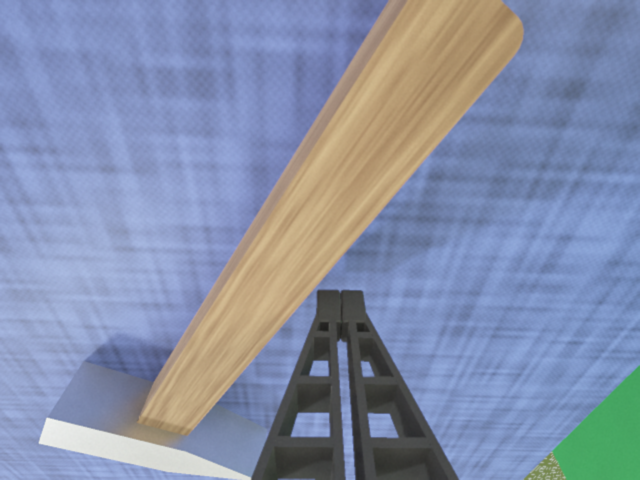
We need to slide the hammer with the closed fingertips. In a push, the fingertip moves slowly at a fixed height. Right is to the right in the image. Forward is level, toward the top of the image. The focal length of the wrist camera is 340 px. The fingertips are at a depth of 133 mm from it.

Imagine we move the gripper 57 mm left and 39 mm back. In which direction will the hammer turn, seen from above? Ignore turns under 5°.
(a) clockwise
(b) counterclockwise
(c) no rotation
b
